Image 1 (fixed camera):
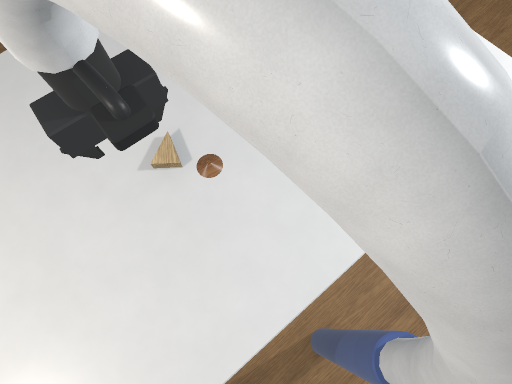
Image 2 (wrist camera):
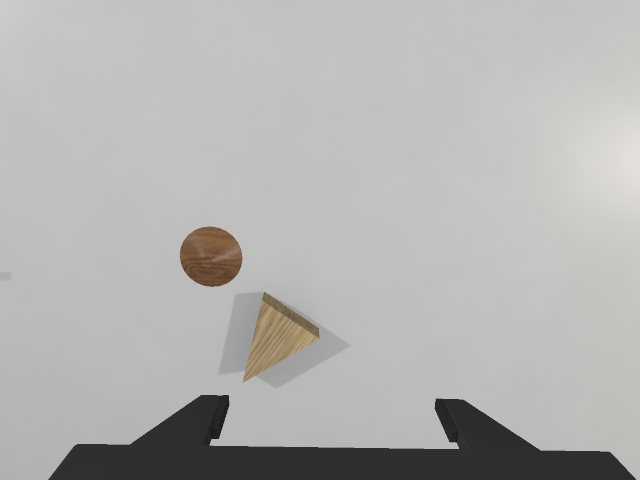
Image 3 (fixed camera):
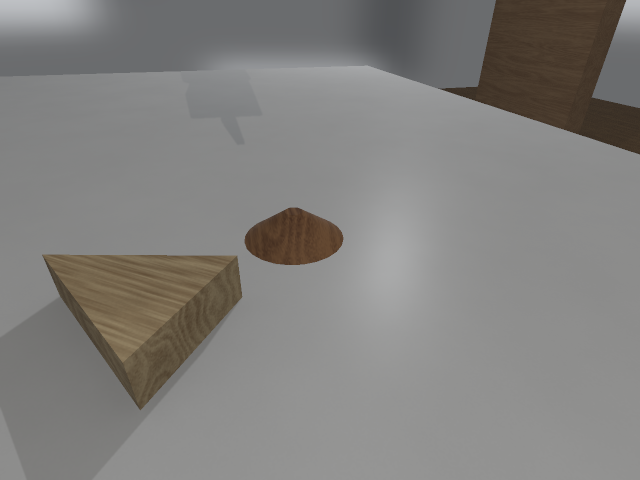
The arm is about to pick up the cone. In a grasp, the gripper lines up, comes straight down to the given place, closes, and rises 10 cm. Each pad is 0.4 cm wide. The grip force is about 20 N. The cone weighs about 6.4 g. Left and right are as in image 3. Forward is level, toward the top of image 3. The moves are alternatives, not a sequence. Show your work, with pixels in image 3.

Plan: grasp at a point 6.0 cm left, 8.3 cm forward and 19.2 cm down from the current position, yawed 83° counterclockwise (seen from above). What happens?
Open fingertips: [138, 221] and [291, 216]
Their height above the table: 1.0 cm
Way in: a finger hits the cone at [295, 211].
Answer: A finger hits the cone on the way in.

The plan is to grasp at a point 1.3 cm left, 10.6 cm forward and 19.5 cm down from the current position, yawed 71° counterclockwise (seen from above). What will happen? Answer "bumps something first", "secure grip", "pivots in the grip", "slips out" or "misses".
Open fingertips: [248, 200] and [381, 208]
Their height above the table: 0.7 cm
Way in: clear.
Between the pads: nothing. They close 0.5 cm short of it.
Answer: misses
